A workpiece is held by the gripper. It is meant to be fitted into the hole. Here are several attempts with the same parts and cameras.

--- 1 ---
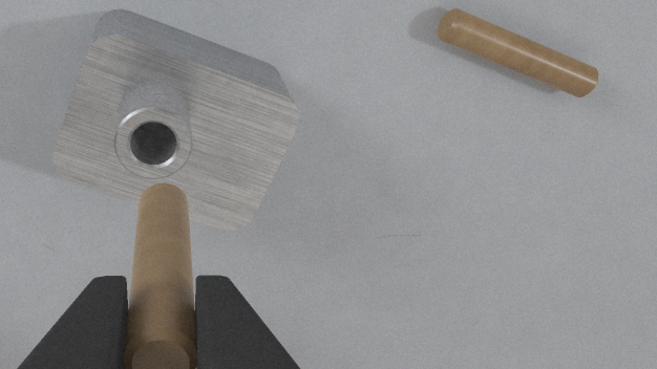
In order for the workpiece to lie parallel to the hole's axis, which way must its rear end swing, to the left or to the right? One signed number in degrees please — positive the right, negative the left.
+1

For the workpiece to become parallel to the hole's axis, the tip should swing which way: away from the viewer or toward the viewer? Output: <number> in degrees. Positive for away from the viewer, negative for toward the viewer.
-4
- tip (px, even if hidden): (163, 203)
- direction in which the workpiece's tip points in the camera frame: [-0.04, -0.37, 0.93]

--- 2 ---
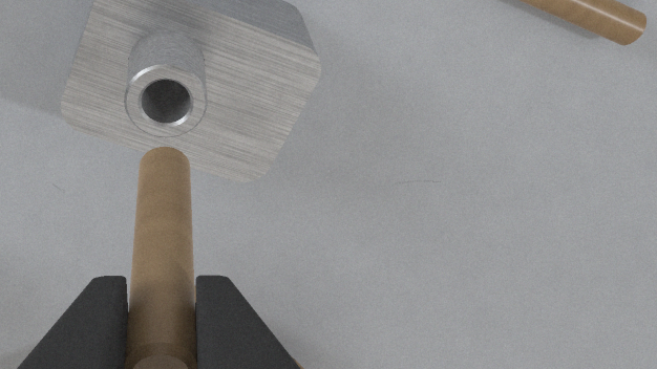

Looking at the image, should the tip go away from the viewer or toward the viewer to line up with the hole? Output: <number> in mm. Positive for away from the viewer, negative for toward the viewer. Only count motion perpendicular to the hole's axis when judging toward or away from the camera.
0.0

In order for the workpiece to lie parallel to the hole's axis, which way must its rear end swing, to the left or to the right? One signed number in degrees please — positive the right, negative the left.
0

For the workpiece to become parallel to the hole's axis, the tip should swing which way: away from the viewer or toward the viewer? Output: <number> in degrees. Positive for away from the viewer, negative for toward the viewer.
0
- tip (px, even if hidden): (164, 164)
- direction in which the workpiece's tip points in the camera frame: [-0.03, -0.56, 0.83]

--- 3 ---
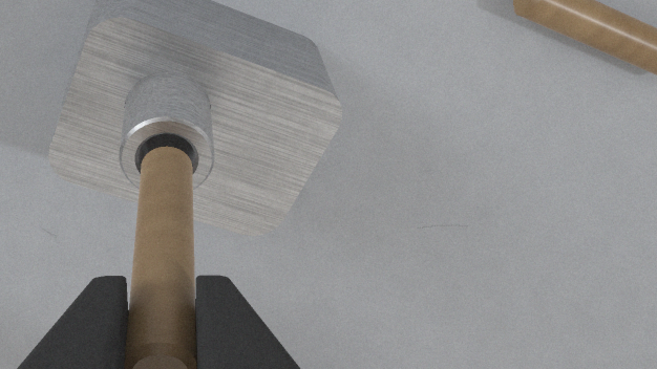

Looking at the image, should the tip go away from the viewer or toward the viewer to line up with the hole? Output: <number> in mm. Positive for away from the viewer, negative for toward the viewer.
-0.3

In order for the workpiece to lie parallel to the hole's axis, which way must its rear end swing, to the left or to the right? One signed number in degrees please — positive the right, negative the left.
0

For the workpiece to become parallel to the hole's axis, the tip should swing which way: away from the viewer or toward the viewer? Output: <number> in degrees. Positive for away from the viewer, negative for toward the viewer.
0
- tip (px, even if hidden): (166, 164)
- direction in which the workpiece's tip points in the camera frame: [-0.02, -0.56, 0.83]

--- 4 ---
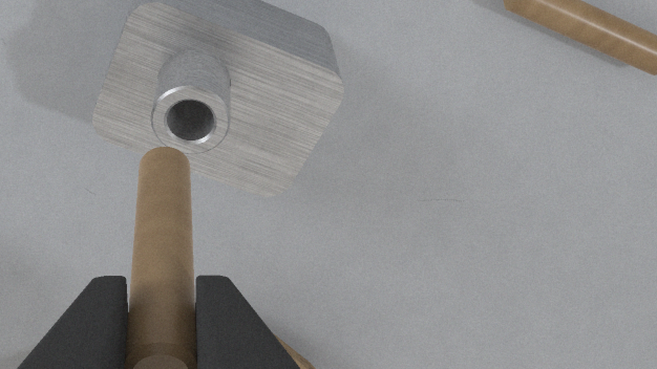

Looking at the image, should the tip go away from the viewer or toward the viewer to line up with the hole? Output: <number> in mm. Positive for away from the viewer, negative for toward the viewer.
+4.7

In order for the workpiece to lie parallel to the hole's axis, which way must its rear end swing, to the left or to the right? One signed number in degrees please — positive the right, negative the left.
-4

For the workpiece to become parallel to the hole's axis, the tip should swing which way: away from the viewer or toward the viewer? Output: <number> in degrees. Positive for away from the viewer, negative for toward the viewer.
-1
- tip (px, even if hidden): (164, 164)
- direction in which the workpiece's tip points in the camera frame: [-0.03, -0.56, 0.83]

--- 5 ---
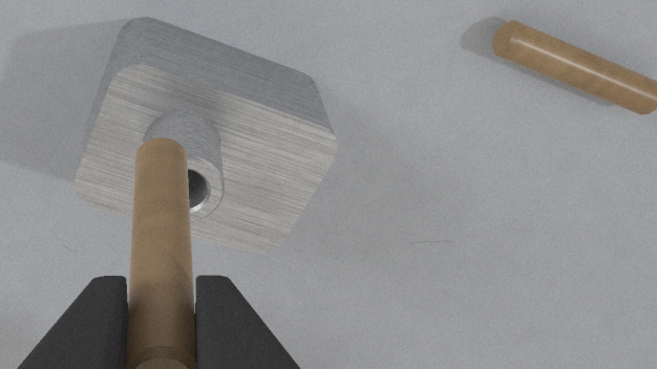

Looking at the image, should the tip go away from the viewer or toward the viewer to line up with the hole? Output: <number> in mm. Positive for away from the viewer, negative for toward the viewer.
+11.7

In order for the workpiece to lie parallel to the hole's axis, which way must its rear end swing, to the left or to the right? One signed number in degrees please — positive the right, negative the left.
-1

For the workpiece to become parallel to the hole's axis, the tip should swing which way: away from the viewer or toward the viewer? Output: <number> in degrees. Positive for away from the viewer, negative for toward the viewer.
+3
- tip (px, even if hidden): (161, 155)
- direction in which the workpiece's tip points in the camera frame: [-0.04, -0.61, 0.79]

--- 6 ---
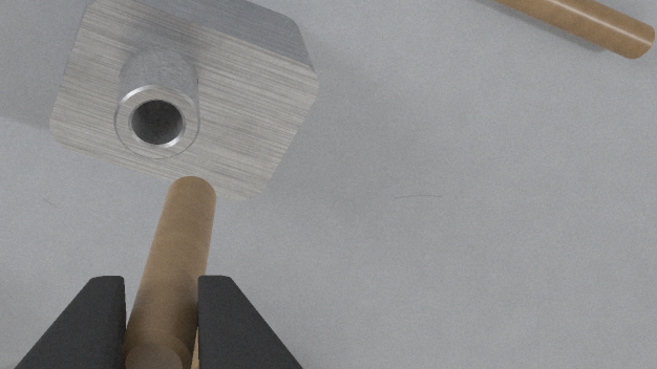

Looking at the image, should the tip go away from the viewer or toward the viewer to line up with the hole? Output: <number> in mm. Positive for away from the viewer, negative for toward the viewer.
-3.6

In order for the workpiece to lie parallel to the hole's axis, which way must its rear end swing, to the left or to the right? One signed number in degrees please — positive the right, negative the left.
+7

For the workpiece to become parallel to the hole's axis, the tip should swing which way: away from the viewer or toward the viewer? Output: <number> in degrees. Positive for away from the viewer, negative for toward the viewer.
-10
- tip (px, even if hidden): (192, 196)
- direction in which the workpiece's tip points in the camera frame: [0.10, -0.41, 0.91]

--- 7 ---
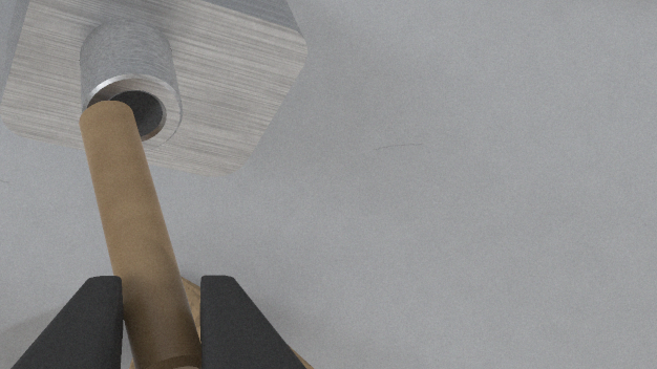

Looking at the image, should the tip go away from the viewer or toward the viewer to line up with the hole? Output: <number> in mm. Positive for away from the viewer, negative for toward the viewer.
+1.3

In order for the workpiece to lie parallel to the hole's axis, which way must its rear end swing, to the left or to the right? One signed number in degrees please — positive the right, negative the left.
-8

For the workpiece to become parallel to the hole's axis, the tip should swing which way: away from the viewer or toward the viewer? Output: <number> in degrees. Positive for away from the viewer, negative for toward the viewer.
+10
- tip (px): (105, 115)
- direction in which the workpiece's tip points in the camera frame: [-0.27, -0.77, 0.57]

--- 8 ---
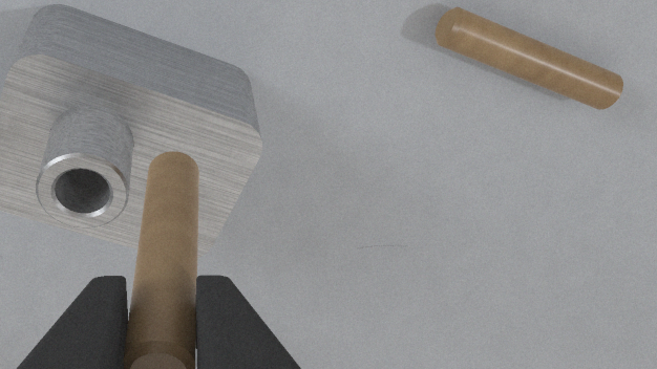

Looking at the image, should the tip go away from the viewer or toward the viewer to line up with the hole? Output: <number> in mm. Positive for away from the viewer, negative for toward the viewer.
+5.8

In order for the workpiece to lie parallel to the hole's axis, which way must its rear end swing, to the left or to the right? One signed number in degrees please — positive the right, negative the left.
+3

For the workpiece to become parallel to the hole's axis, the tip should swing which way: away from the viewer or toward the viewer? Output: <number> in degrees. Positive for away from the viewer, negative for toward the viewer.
-1
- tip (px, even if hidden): (173, 169)
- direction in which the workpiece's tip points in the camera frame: [0.01, -0.54, 0.84]
